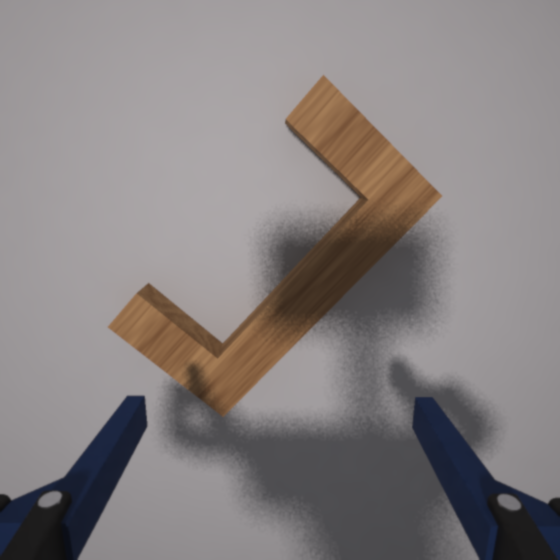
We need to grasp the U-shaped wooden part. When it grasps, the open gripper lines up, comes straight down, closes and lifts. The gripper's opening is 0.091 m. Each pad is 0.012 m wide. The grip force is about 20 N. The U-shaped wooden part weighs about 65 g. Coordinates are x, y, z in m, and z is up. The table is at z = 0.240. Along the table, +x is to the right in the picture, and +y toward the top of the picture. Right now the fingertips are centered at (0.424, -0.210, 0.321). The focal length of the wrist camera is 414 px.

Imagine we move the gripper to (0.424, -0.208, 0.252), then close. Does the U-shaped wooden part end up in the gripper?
No.

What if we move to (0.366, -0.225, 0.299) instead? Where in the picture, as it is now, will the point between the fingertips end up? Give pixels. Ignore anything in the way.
(136, 413)

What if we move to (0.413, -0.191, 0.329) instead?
(243, 373)

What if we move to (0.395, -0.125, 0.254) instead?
(214, 158)

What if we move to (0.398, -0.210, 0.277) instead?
(221, 355)

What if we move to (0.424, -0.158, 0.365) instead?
(279, 310)

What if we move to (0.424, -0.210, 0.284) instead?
(280, 363)
